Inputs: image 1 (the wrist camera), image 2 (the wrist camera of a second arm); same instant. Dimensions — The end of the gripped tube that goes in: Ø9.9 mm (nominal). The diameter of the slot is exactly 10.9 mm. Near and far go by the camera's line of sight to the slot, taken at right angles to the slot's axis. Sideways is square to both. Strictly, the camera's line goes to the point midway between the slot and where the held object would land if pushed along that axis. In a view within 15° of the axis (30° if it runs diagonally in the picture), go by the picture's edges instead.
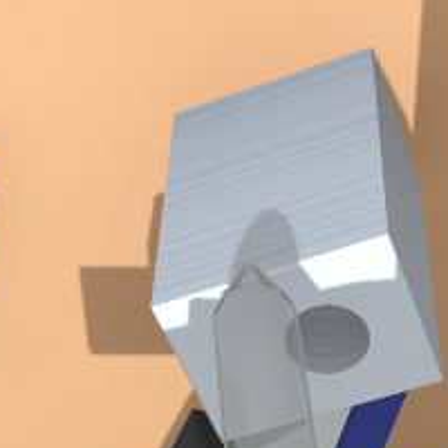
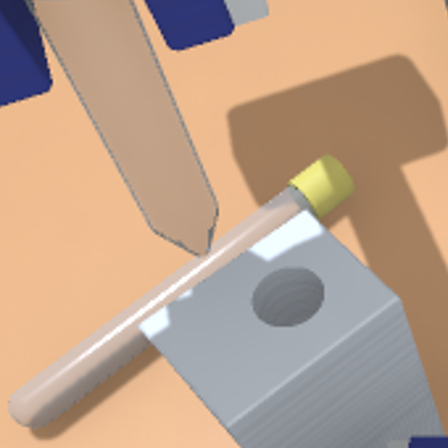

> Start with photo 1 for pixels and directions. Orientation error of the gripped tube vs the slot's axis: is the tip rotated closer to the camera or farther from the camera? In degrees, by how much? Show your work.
Tip at [249, 271]
20 mm back along its center line: [262, 383]
If it were straight, that would be at [245, 374]
The difference has a component of 10.5 px farther from the camera
At about 7.14 px/mm, that's 10.5 / 7.14 = 1.5 mm
Its rear end leans asin(1.5 / 20) = 4° that way, so its tip points closer to the camera
So: Closer, 4°
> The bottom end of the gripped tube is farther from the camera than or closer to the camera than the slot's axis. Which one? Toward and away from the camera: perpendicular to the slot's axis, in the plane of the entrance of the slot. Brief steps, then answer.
Photo 1: tip at [249, 271], slot at [327, 340]
Photo 2: tip at [201, 250], slot at [288, 296]
Let g be the gap along the axis, d the offset away from photo 1's camera, and s the offset to the right in photo 1
s ≈ -9.6 mm
In photo 1 it looks -8.5 mm out along the axis: 0.6 g + 0.8 d + 0.03 s = -8.5
In photo 2 it looks 11.3 mm out along the axis: 0.64 g - 0.76 d - 0.09 s = 11.3
Solving: g = 2.2 mm, d = -11.9 mm
So: Closer
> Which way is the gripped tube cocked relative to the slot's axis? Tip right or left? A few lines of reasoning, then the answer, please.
Tip at [249, 271]
20 mm back along its center line: [262, 383]
If it were straight, that would be at [245, 374]
The difference has a component of 17.0 px right
At about 9.04 px/mm, that's 17.0 / 9.04 = 1.9 mm
Its rear end leans asin(1.9 / 20) = 5° that way, so its tip points left
So: Left
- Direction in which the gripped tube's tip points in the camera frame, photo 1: [-0.09, -0.73, 0.68]
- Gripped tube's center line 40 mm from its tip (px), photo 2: [91, 21]
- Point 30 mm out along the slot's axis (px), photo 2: [207, 144]
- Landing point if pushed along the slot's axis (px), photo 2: [207, 259]
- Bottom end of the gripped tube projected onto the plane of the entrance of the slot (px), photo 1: [249, 261]
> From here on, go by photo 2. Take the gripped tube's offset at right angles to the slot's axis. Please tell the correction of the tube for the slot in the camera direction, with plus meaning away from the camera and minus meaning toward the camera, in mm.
-13.2 mm
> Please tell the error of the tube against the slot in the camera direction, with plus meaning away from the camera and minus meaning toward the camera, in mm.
+13.2 mm
